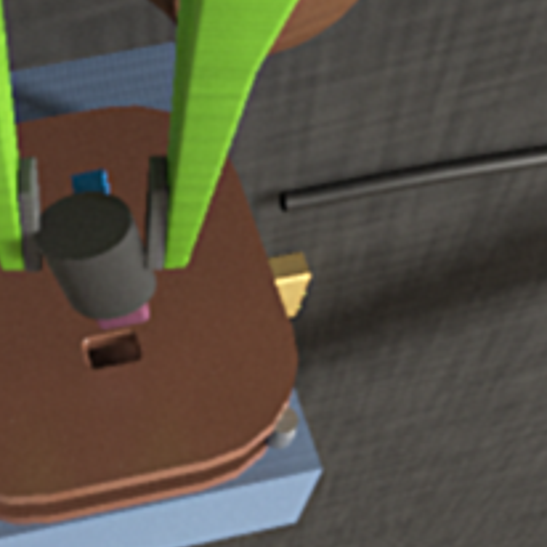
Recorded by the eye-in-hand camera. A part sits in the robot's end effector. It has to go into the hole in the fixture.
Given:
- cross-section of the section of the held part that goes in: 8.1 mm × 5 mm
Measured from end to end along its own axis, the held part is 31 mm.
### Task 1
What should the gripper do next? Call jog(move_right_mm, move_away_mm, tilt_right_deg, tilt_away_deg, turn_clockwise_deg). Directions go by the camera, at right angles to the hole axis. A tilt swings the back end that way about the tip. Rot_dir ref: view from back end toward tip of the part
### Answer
jog(-1.4, -2.4, 10, 9, -6)
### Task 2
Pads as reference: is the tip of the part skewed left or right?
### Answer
right
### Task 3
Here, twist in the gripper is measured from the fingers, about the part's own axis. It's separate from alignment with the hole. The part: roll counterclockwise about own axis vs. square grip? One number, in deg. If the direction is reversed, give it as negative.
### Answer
7
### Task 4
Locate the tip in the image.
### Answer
(122, 311)
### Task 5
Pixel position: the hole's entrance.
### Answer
(112, 349)
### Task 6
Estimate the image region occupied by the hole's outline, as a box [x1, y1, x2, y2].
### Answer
[83, 330, 141, 369]
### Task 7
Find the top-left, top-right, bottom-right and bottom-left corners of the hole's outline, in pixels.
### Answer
(83, 340), (133, 330), (141, 358), (90, 369)
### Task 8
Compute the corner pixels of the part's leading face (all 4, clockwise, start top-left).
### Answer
(96, 302), (144, 292), (148, 321), (100, 330)
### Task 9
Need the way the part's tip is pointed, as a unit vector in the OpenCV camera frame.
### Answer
[0.21, 0.31, 0.93]
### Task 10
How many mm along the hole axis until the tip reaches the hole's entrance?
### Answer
8.2 mm
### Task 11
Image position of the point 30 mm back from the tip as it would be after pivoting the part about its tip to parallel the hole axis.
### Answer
(126, 195)
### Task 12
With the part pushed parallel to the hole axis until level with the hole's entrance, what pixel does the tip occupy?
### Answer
(121, 336)
